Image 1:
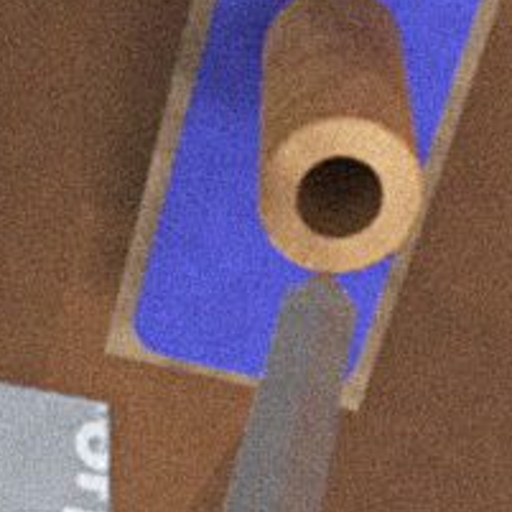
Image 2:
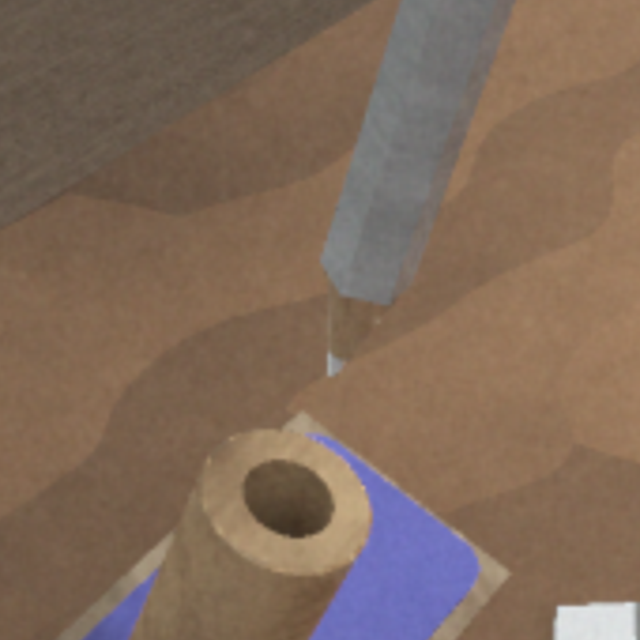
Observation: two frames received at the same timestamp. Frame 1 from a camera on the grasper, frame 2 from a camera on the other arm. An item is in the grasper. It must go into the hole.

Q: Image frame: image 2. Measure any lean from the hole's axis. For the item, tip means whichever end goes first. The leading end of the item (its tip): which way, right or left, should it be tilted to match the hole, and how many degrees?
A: Left, 6°
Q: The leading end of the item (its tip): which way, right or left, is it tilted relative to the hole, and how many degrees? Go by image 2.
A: Right, 6°
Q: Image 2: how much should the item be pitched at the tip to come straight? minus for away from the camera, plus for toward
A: -3°
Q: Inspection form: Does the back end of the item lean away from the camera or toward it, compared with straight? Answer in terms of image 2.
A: The back end leans 3° away from the camera.
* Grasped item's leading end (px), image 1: (326, 270)
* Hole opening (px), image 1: (339, 197)
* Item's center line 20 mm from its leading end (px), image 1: (309, 343)
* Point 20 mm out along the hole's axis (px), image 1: (343, 267)
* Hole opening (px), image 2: (288, 498)
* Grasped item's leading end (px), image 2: (332, 373)
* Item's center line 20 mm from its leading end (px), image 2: (386, 213)
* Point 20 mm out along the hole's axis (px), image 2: (349, 378)
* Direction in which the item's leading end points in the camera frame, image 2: [-0.30, 0.60, 0.74]
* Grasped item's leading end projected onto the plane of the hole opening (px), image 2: (272, 493)
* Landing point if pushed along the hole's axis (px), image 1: (324, 201)
